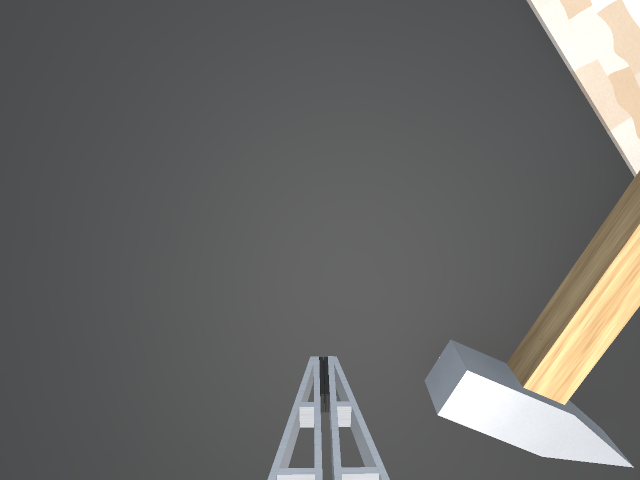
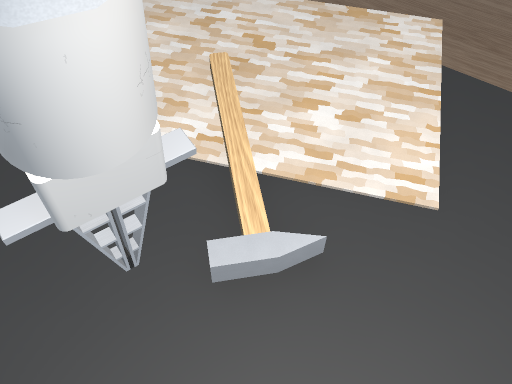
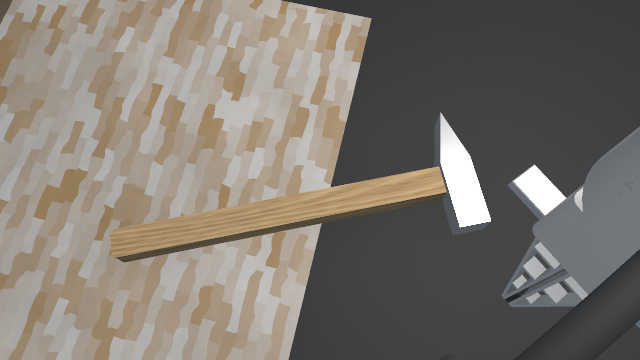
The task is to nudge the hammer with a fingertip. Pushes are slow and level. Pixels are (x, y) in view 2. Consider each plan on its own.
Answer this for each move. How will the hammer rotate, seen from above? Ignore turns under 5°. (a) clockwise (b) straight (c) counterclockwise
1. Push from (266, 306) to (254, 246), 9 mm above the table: b
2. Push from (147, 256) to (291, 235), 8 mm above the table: c
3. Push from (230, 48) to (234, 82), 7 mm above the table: b
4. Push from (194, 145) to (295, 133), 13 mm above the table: a
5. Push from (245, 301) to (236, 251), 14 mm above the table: a
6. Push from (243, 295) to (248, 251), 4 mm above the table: b
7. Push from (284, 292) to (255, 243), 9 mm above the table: b
